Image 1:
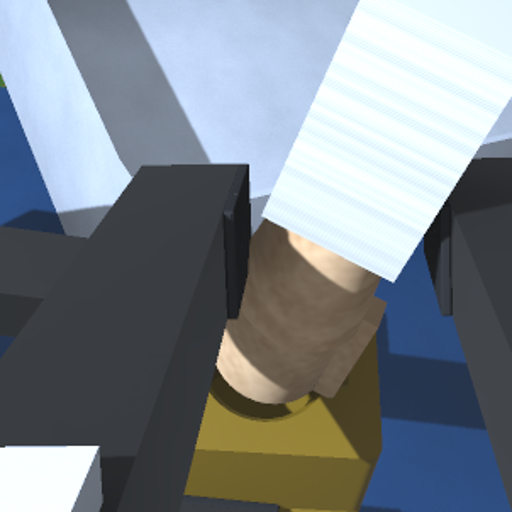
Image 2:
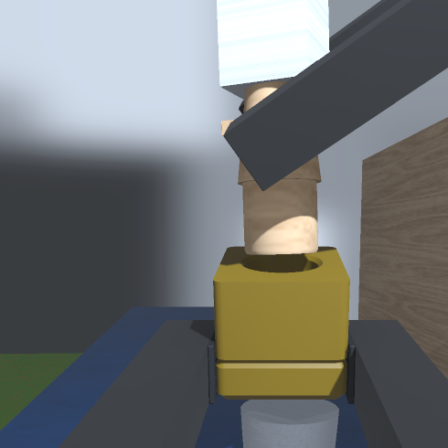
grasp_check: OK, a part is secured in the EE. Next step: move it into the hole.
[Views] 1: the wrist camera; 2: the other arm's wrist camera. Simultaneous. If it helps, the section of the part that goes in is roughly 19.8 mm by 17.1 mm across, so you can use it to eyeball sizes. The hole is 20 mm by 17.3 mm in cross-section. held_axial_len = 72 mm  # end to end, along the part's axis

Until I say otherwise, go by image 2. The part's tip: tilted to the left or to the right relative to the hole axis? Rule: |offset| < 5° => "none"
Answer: none

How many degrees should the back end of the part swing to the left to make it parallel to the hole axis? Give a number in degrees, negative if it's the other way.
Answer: -2

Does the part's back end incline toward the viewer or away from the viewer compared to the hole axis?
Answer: away

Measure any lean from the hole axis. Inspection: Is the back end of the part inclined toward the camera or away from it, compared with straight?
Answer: The back end is inclined 11° away from the camera.

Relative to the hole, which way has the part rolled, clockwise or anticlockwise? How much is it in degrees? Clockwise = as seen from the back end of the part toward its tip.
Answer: clockwise, 20°
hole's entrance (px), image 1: (264, 360)
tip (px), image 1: (266, 352)
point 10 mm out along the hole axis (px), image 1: (271, 322)
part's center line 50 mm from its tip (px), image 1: (391, 119)
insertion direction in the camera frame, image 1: [-0.12, 0.73, 0.68]
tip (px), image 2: (281, 252)
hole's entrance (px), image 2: (281, 262)
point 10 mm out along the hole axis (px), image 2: (281, 219)
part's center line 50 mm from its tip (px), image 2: (275, 30)
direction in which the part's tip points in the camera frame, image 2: [0.03, 1.00, 0.07]
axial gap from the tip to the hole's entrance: 2 mm
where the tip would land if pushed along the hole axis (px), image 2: (281, 262)
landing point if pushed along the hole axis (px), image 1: (265, 360)
